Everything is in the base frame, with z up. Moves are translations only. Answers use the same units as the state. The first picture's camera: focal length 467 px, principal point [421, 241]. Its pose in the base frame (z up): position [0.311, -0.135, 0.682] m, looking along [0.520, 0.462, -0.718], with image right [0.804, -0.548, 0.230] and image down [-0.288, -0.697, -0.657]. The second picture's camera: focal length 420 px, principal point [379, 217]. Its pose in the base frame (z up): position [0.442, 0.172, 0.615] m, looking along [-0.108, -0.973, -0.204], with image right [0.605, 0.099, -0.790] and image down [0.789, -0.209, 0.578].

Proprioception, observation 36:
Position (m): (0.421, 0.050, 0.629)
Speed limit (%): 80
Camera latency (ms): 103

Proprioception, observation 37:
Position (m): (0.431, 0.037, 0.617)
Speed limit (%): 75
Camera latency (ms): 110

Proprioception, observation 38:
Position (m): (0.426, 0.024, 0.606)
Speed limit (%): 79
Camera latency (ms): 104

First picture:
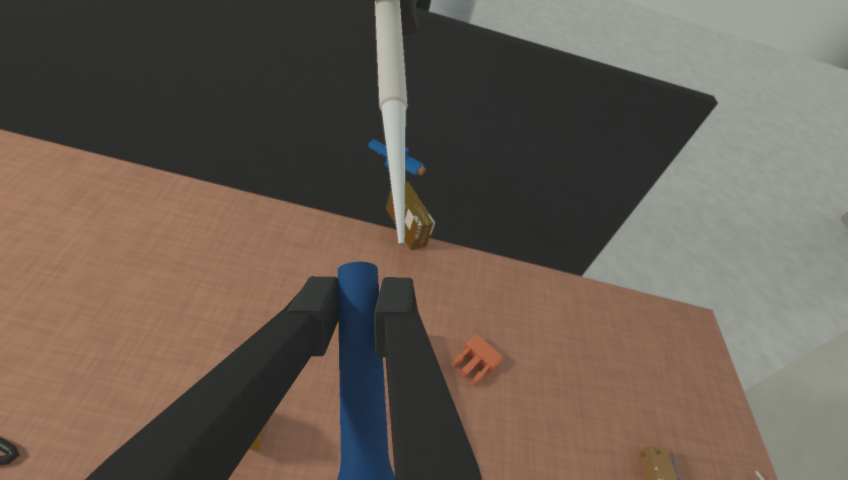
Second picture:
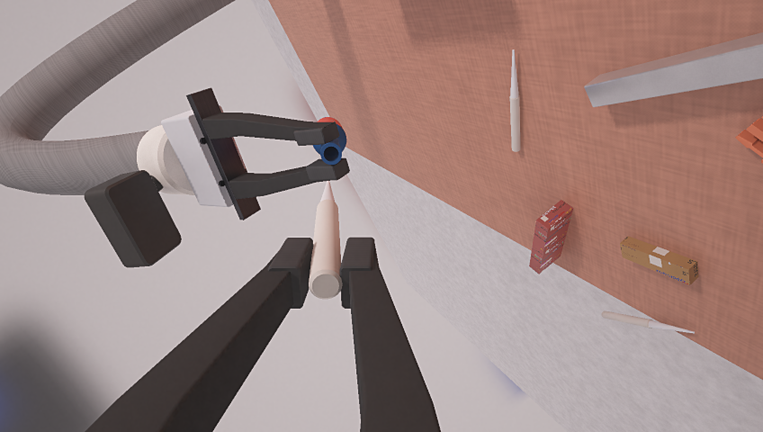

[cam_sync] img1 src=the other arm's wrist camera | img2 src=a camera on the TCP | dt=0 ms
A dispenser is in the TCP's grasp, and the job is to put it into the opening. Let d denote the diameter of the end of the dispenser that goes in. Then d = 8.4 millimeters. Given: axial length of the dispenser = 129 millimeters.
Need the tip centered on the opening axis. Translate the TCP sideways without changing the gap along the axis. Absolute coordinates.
(0.416, 0.032, 0.596)

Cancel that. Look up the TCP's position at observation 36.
(0.421, 0.050, 0.629)

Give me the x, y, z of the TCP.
(0.426, 0.024, 0.606)

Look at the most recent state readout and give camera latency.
104 ms
